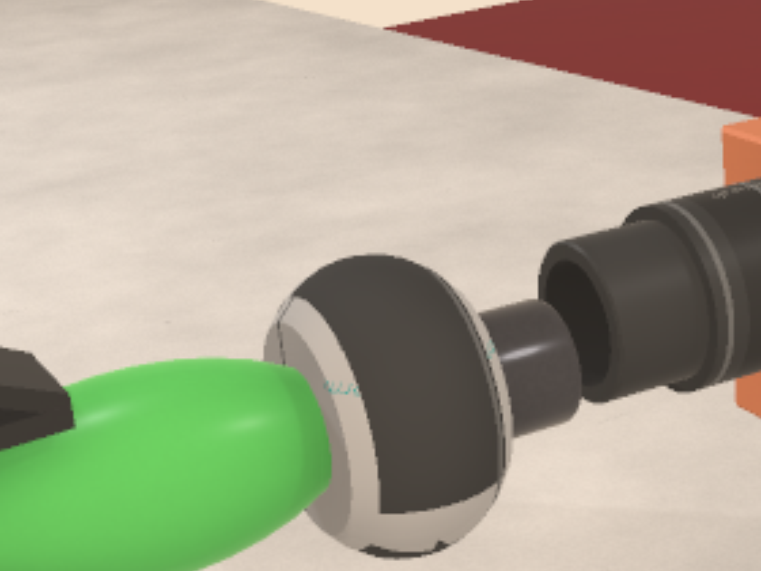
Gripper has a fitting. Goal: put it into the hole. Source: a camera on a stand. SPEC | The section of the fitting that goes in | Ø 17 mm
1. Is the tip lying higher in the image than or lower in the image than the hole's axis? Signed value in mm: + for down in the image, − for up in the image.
4
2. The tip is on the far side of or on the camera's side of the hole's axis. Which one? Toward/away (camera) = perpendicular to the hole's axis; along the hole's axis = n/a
Camera's side
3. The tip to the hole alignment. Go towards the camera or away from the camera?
Away
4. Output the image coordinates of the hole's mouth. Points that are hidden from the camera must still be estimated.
(577, 323)
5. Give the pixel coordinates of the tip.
(551, 360)
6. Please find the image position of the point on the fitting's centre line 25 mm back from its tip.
(377, 409)
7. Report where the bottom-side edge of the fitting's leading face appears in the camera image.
(567, 419)
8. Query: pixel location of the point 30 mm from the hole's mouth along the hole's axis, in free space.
(377, 377)
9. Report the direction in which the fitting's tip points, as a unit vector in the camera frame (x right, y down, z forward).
[0.85, -0.24, 0.47]
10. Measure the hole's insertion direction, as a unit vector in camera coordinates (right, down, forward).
[0.85, -0.23, 0.47]
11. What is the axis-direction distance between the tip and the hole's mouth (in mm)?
9
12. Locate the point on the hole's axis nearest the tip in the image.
(520, 338)
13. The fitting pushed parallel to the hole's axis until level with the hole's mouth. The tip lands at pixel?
(609, 343)
